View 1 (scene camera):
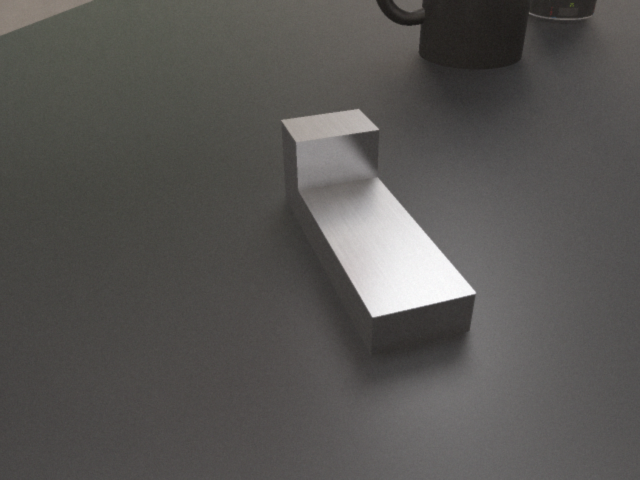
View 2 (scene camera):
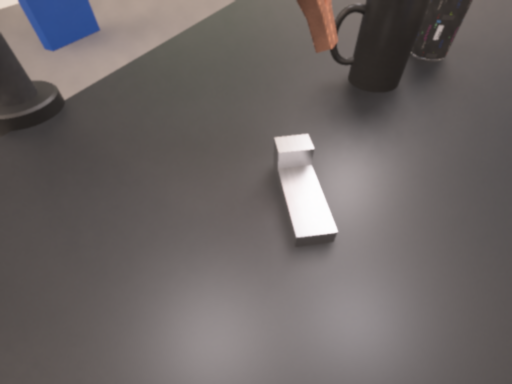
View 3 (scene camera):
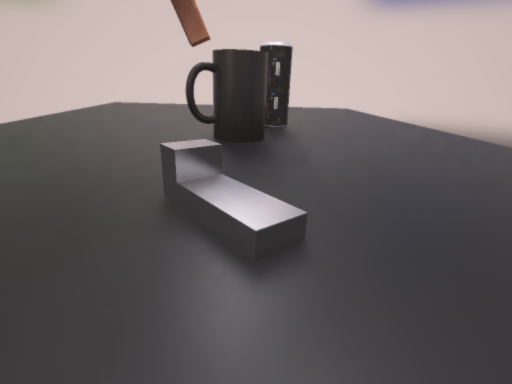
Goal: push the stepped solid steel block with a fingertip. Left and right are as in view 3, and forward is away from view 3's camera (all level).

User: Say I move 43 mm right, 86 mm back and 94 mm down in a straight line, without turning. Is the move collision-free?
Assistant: No
